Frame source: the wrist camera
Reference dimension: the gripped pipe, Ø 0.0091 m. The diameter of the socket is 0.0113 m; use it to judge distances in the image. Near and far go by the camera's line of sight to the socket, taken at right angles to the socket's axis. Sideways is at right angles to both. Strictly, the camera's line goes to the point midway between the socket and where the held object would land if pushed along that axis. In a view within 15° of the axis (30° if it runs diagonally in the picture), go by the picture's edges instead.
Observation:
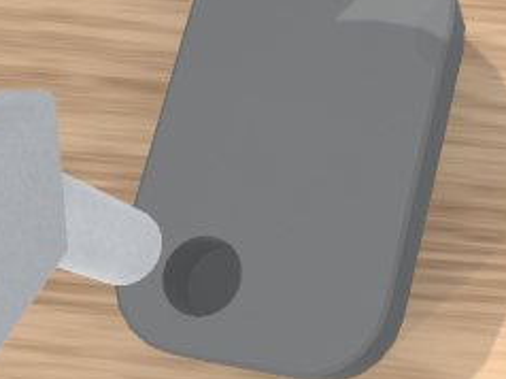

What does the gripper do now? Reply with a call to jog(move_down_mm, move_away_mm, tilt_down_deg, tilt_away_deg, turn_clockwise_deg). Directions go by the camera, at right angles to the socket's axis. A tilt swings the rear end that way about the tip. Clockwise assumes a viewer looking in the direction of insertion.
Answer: jog(-0.3, -0.4, 0, 0, 0)
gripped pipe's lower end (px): (124, 246)
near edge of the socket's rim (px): (237, 290)
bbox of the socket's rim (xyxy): [162, 235, 241, 316]
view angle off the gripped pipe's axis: 19.5 degrees
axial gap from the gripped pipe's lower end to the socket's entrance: 33 mm
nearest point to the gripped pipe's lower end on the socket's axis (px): (128, 245)
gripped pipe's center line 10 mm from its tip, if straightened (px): (96, 235)
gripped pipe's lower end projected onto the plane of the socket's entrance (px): (198, 276)
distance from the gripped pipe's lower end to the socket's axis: 1 mm
